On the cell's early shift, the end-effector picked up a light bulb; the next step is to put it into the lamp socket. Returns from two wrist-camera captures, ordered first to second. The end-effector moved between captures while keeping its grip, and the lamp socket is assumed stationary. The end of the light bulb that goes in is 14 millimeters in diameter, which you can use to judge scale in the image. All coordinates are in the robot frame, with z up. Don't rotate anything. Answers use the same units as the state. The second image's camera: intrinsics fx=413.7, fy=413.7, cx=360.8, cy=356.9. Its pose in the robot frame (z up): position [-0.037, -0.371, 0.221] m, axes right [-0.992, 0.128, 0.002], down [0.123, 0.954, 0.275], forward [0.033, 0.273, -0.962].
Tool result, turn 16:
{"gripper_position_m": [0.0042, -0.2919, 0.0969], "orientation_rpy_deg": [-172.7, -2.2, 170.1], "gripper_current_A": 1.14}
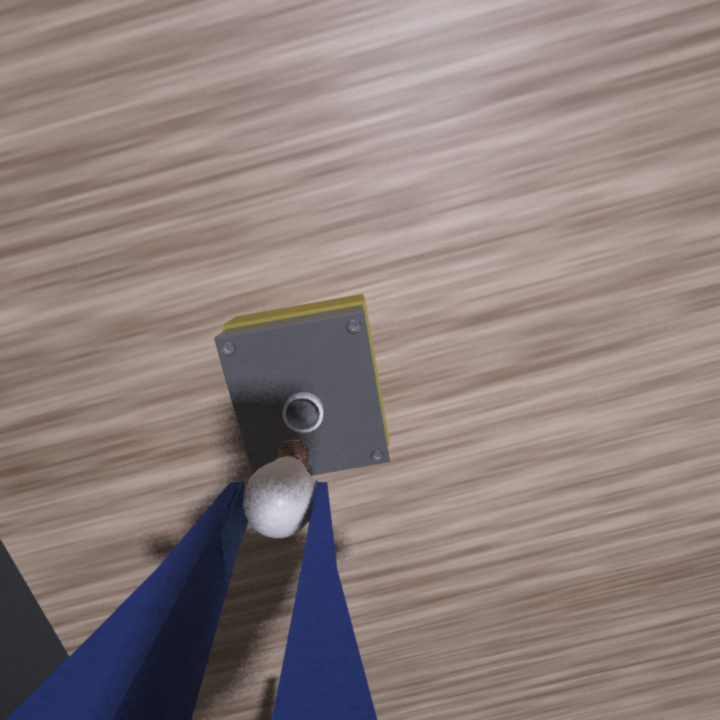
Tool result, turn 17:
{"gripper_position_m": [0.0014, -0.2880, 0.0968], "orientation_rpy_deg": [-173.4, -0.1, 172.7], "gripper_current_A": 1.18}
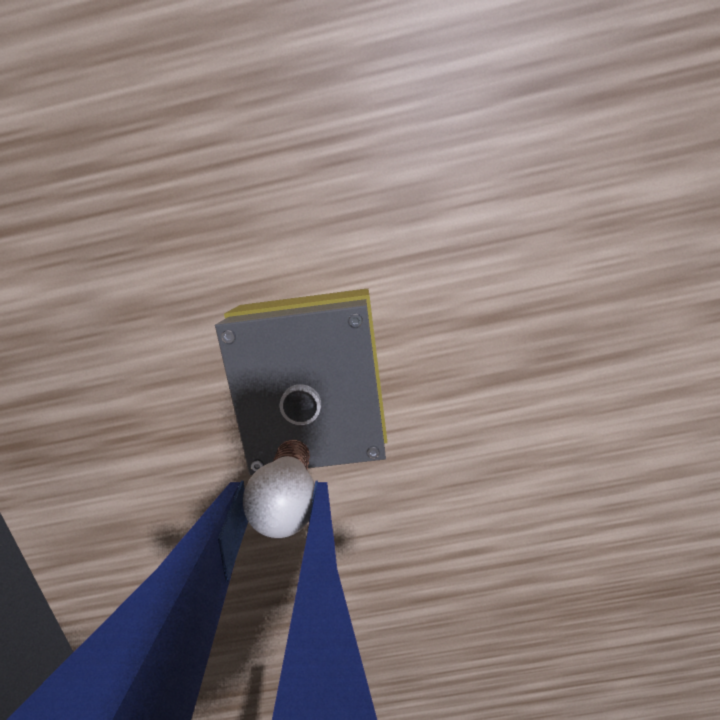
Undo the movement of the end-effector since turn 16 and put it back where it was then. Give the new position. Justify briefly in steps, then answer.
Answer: Now at [0.0014, -0.2880, 0.0968]
Move by [0.0028, -0.0039, 0.0001]
x: 0.0014 + 0.0028 = 0.0042
y: -0.2880 - 0.0039 = -0.2919
z: 0.0968 + 0.0001 = 0.0969
Final answer: [0.0042, -0.2919, 0.0969]
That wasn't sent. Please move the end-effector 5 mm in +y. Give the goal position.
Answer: [0.0014, -0.2830, 0.0968]
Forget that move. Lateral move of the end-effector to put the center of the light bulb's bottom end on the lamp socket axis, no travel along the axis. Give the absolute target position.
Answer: [-0.0011, -0.3016, 0.0968]
